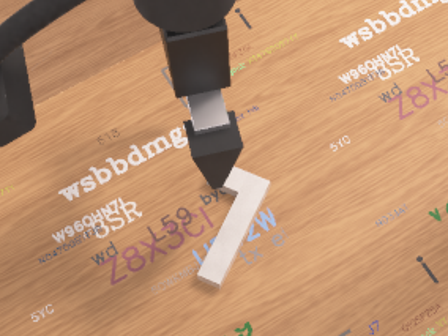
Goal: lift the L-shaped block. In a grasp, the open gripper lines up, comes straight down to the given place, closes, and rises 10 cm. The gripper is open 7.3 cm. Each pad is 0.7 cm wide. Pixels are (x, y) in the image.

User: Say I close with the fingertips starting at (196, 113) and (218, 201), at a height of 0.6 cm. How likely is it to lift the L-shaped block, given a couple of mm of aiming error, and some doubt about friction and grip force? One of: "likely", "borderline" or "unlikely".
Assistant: unlikely
